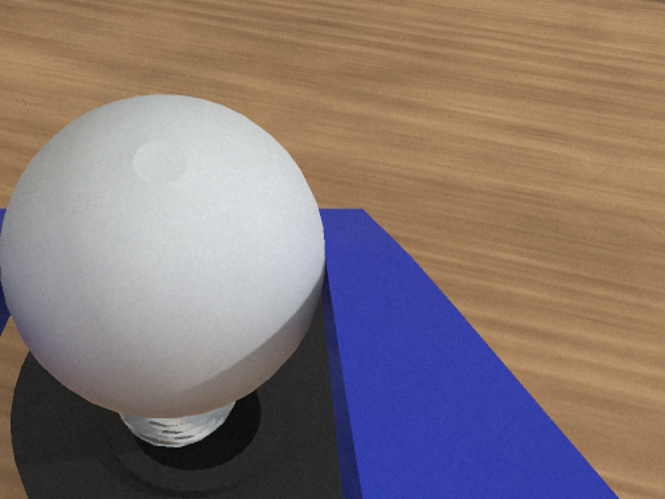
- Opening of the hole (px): [195, 412]
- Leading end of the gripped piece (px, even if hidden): [175, 387]
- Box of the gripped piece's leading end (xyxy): [117, 336, 231, 443]
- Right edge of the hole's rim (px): [260, 404]
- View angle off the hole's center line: 35 deg
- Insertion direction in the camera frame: [-0.01, 0.73, 0.69]
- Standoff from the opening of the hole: 4.4 mm
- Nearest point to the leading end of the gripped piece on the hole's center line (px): [194, 399]
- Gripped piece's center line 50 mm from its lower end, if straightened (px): [155, 203]
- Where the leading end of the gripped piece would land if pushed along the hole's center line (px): [176, 400]
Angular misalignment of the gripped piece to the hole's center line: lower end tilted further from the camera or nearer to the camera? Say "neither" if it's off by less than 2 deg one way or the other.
Further
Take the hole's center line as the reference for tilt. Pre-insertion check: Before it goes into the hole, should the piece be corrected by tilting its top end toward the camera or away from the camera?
Its top end should be tilted 17° away from the camera.
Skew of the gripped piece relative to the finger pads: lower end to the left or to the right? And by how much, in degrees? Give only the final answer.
Left, 4 deg
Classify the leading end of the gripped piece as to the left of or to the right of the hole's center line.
Left
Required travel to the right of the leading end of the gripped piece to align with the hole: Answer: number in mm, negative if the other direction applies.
3.7
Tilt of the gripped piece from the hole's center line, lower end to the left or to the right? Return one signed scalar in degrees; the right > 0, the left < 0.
-1
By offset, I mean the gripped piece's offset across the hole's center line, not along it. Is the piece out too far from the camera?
Yes
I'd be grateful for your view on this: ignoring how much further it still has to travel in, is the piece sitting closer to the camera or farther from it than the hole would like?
farther
